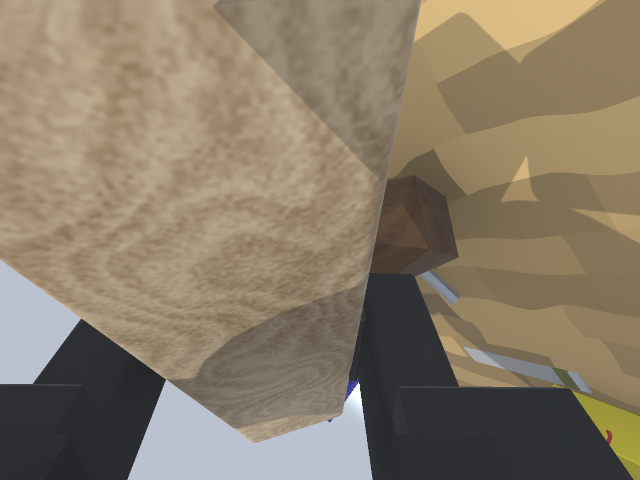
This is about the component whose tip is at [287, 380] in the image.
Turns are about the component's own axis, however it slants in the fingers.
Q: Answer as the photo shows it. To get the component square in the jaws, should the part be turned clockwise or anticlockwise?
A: clockwise

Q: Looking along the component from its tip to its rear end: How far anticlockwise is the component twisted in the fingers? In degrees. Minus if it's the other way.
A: -16

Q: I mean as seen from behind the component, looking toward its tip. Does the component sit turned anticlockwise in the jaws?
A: yes

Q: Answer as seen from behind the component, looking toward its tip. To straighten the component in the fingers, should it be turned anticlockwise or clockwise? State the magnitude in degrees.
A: 16° clockwise
